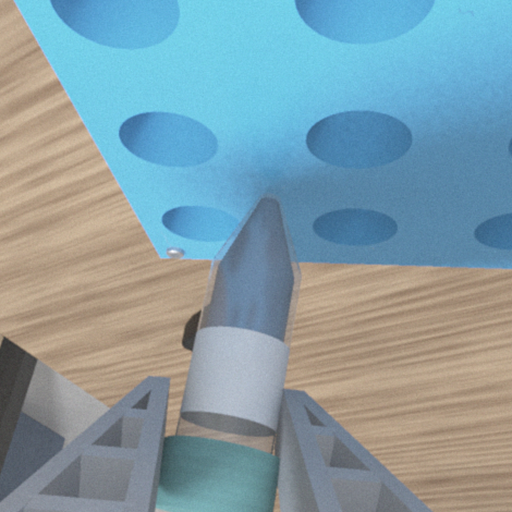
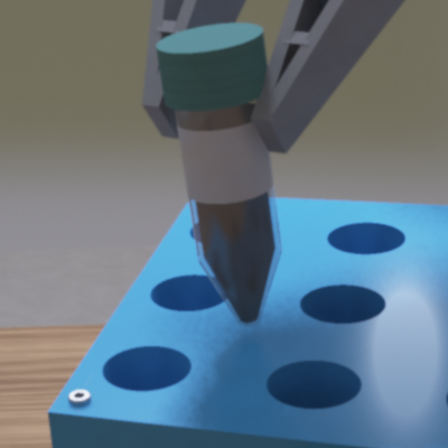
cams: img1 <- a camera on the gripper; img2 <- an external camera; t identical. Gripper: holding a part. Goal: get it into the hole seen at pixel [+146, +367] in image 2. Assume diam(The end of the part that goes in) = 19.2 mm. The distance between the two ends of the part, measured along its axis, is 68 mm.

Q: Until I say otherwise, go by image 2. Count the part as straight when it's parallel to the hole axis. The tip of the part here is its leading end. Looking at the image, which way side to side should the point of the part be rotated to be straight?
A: Left

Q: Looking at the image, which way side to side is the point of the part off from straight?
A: Right

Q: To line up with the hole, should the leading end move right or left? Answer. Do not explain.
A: Left

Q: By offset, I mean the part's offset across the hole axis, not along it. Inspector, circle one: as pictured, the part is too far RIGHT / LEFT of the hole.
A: Right

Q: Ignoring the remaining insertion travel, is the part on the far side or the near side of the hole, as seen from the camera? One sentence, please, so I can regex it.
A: It is on the far side.

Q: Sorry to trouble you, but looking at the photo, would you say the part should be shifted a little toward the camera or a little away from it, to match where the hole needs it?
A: toward

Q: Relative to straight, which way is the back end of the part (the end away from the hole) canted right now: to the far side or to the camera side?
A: Far side

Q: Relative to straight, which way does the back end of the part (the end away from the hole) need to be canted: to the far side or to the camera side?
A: Camera side
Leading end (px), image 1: [270, 198]
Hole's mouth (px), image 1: [201, 224]
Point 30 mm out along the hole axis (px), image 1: [187, 339]
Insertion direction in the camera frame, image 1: [0.10, -0.94, 0.33]
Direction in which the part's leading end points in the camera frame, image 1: [0.19, -0.92, 0.34]
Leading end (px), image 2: [249, 321]
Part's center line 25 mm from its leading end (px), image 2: [235, 223]
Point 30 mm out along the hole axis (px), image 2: [136, 248]
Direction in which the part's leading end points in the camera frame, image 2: [0.18, 0.92, 0.35]
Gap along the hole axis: 3.0 mm
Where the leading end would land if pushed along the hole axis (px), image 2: [249, 333]
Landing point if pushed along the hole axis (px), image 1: [271, 186]
